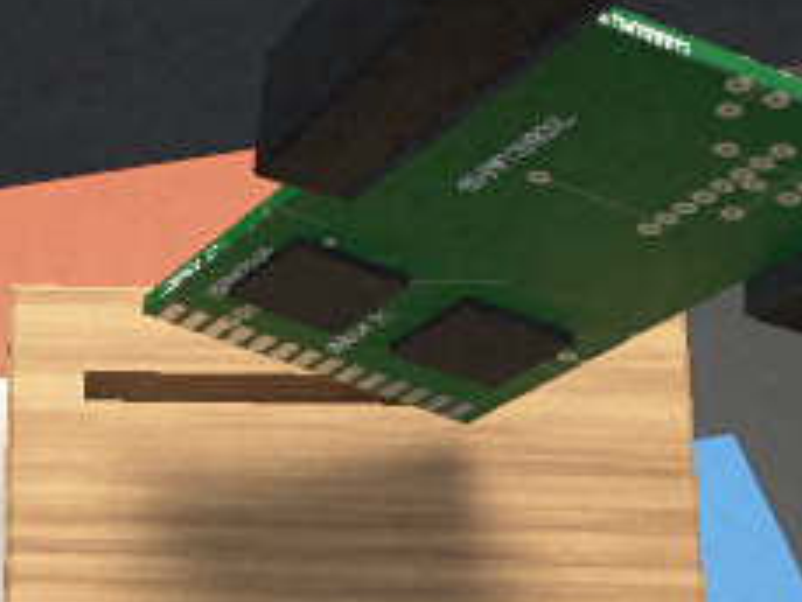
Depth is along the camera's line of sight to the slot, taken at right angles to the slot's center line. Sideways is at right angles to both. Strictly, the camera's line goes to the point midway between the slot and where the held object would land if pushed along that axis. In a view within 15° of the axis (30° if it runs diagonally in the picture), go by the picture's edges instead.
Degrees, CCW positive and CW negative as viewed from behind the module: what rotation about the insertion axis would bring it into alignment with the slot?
11.3°

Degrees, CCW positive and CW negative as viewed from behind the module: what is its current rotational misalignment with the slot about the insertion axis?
-11.3°

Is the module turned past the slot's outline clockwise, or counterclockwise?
clockwise

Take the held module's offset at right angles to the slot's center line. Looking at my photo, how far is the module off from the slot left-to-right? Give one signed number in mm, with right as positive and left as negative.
+2.4 mm

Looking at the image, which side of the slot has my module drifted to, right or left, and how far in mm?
Right, 2.4 mm

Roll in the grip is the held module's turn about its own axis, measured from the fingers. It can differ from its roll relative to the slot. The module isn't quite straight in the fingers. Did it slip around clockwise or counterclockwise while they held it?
It slipped around clockwise, 3.9 degrees.

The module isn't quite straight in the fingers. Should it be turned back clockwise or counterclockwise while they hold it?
It should be turned back counterclockwise, 3.9 degrees.

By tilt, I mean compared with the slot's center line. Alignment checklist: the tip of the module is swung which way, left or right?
left

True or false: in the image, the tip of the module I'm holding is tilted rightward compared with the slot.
False
